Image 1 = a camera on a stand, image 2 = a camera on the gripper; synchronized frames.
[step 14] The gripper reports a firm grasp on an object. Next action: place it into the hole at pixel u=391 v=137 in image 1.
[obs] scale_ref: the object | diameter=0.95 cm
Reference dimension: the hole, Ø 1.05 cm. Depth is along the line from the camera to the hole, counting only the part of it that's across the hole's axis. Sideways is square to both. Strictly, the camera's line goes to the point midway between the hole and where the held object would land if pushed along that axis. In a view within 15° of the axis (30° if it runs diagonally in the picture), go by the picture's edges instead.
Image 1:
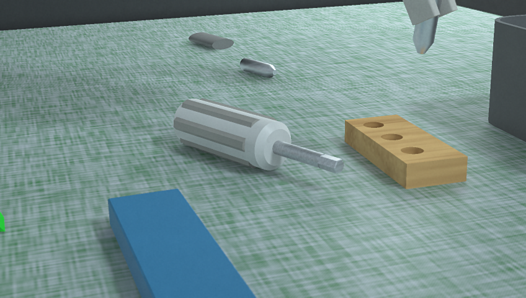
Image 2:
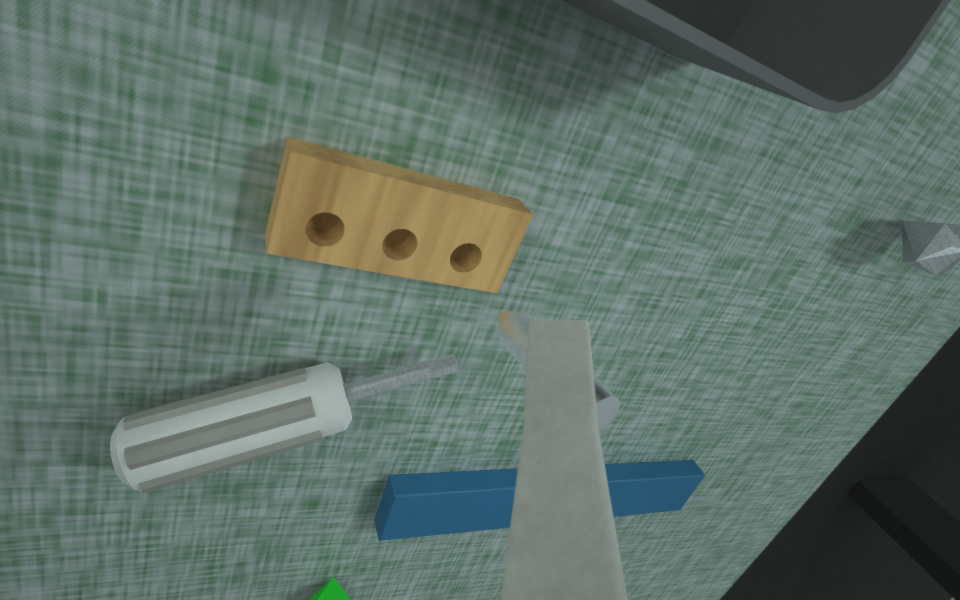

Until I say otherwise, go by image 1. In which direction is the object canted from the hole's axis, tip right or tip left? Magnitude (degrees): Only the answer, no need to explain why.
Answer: 7.4 degrees left
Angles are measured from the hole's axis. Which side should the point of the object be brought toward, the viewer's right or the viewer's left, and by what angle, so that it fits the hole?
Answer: The viewer's right, 7.4°
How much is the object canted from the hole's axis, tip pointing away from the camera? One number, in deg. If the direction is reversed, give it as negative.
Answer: 7.2
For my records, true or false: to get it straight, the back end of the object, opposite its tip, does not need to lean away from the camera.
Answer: False
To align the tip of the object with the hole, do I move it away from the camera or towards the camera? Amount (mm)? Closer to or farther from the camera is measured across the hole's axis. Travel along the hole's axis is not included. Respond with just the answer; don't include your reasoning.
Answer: 10 mm away
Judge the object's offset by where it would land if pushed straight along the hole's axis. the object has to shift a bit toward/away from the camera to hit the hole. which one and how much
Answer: away, 10 mm
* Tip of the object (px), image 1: (421, 52)
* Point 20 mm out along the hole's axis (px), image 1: (393, 96)
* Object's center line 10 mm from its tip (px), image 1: (424, 31)
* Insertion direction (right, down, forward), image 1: [0.03, 0.95, 0.31]
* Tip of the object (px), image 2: (503, 317)
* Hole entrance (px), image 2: (400, 244)
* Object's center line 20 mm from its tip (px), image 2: (551, 365)
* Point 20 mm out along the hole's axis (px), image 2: (416, 280)
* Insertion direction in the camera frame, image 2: [-0.33, -0.55, 0.77]
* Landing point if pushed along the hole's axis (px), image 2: (452, 236)
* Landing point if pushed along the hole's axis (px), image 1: (417, 144)
